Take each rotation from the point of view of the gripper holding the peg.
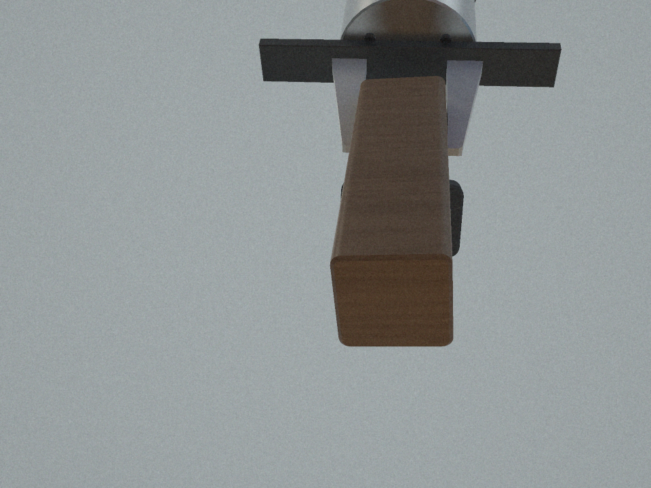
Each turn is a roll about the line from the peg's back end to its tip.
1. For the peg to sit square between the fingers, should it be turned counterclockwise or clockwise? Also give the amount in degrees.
Counterclockwise, 4 degrees
